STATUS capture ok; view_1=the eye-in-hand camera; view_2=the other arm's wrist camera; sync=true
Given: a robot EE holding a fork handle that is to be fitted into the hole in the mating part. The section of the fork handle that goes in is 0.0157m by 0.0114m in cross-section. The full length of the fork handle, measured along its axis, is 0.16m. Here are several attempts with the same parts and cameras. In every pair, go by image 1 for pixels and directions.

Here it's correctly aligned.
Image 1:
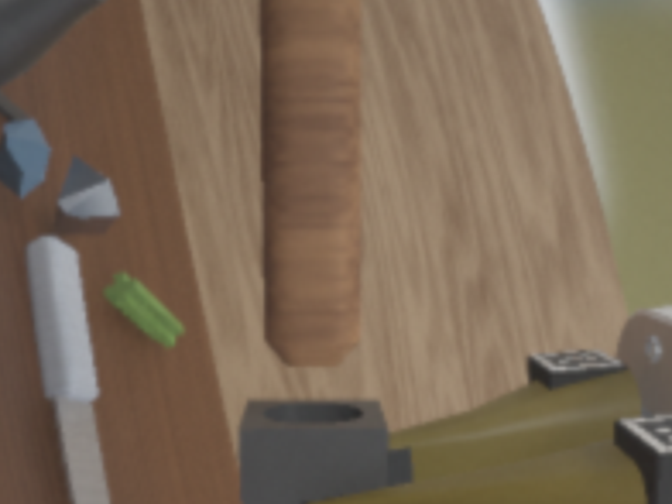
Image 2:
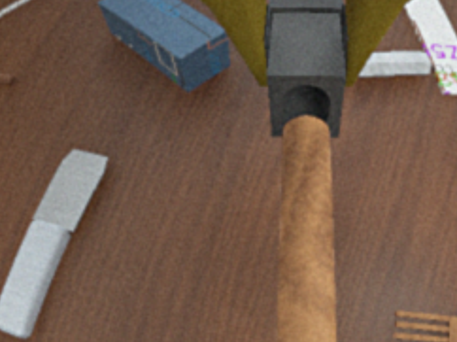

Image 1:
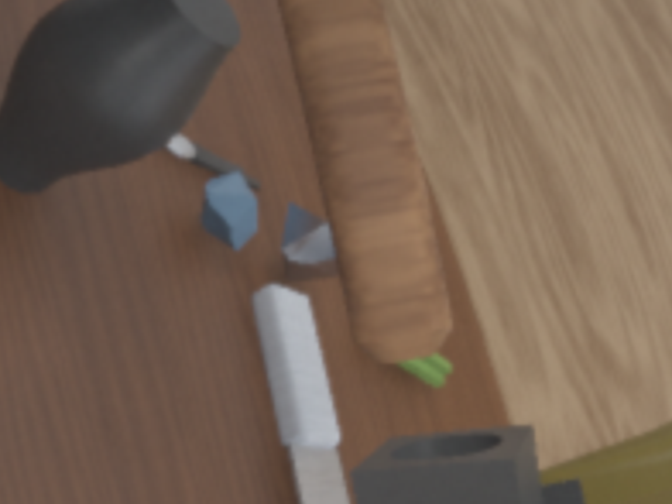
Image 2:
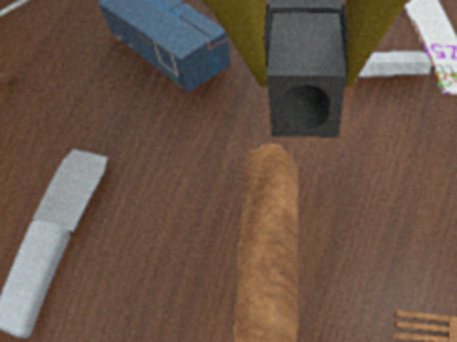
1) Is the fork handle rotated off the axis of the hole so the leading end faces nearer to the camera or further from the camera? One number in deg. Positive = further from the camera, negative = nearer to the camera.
0
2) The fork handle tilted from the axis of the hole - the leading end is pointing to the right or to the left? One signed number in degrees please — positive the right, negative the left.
0

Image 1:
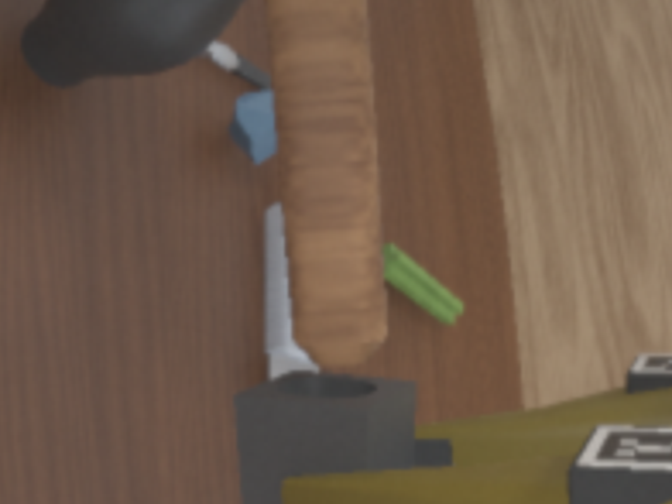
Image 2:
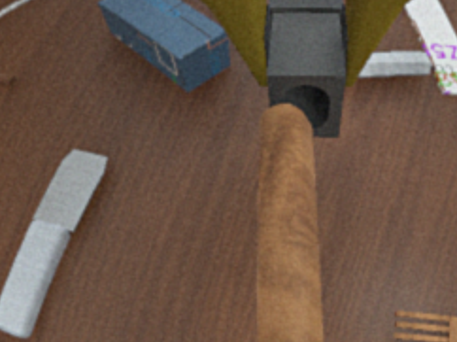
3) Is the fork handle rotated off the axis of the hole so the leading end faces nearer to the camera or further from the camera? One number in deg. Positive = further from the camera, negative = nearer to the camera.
1
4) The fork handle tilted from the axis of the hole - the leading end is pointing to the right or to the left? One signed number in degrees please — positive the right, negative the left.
2
